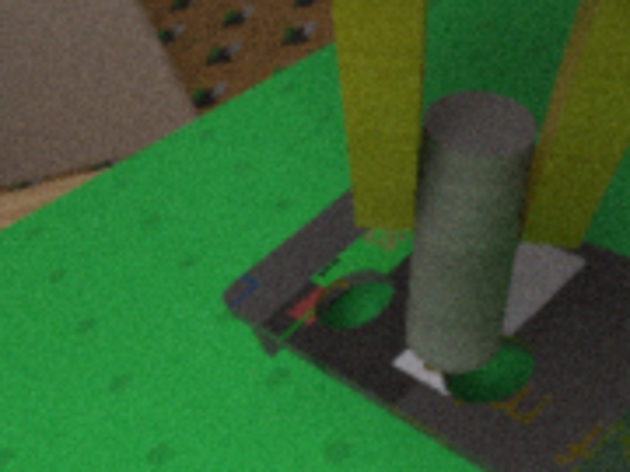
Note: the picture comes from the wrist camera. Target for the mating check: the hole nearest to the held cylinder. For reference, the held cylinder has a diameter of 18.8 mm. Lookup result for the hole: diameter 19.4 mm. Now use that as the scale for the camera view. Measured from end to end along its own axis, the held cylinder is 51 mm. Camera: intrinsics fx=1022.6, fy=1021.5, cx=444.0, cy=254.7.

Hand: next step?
Swing the held cylinder's top 19 degrees to the left and 8 degrees away from the viewer, pivoting on its tip. Shift the held cylinder 4 mm to the right and 1 mm toward the viewer. Then slide it straight in.
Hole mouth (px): (488, 367)
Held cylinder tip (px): (453, 336)
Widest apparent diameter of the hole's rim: 95 px
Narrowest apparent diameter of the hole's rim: 67 px
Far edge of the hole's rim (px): (475, 337)
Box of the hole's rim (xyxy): [442, 333, 534, 404]
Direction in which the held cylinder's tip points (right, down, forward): [-0.08, 0.73, 0.67]
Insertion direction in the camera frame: [0.28, 0.74, 0.61]
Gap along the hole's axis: 10 mm
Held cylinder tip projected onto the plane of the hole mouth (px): (467, 371)
